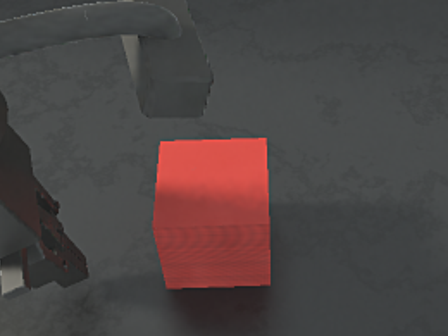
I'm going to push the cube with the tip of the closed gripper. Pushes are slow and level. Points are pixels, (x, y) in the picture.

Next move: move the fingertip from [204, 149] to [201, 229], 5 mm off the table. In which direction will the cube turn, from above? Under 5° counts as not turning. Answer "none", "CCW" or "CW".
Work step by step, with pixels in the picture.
In the picture, it goes mostly down.
The center of mass is at [216, 214]. Projected to the push's height, it's at [219, 239].
The push's line passes left of the center of mass.
Pushing down, left of the center of mass, turns it counterclockwise.
Answer: CCW
